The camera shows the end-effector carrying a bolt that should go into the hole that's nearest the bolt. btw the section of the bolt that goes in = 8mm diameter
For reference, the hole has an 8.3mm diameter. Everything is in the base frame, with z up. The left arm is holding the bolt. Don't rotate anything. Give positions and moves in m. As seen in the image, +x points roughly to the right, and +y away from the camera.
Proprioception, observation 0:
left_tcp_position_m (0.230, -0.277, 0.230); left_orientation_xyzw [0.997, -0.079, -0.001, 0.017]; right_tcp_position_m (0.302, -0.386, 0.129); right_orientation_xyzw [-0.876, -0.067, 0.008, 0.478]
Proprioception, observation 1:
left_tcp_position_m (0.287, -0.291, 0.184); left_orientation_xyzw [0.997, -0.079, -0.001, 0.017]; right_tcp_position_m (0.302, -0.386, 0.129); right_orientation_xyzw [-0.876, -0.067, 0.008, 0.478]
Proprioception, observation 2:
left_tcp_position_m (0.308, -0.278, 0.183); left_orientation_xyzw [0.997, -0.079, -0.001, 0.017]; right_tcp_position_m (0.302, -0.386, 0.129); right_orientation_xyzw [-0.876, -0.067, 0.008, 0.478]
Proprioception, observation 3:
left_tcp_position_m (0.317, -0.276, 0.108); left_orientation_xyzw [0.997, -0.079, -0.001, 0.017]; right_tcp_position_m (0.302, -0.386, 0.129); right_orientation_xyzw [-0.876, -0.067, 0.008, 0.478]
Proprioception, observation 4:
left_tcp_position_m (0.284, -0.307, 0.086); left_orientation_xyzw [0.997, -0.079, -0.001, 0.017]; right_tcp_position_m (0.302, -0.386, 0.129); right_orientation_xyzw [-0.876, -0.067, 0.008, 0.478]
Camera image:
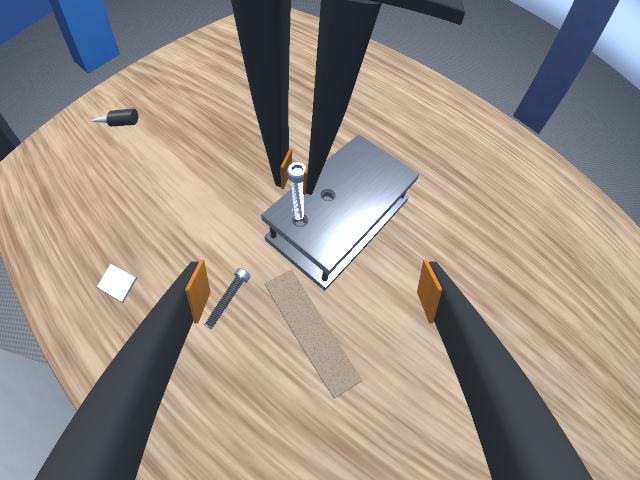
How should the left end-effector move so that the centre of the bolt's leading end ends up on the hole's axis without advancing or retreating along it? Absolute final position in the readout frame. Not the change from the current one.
(0.285, -0.307, 0.086)
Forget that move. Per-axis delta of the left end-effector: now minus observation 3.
(-0.033, -0.031, -0.022)
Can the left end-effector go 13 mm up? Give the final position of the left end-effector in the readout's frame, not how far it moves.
(0.284, -0.307, 0.099)
